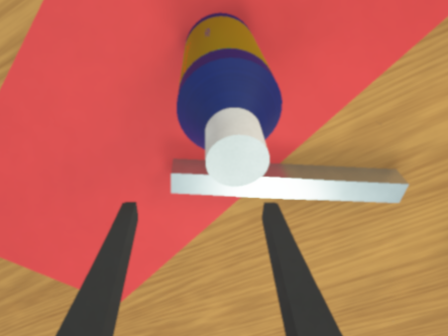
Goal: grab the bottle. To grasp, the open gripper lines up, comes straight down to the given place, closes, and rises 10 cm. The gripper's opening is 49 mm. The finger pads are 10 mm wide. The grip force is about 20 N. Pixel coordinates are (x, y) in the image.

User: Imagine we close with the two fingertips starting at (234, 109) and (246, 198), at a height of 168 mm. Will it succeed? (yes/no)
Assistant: yes
